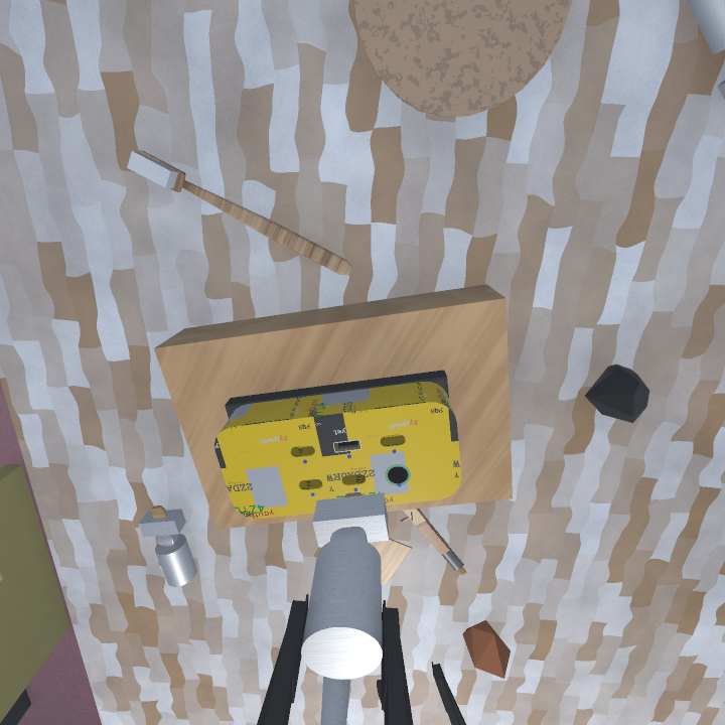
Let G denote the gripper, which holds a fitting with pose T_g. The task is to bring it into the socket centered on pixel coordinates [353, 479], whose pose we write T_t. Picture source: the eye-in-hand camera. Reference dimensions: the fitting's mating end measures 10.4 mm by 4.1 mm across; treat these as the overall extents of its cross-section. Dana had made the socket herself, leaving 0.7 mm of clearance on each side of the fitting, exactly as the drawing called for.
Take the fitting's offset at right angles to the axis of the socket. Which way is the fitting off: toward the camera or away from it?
Toward the camera, 15 mm.
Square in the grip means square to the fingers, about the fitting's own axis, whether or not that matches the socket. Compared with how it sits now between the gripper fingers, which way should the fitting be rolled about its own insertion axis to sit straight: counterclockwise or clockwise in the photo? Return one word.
clockwise
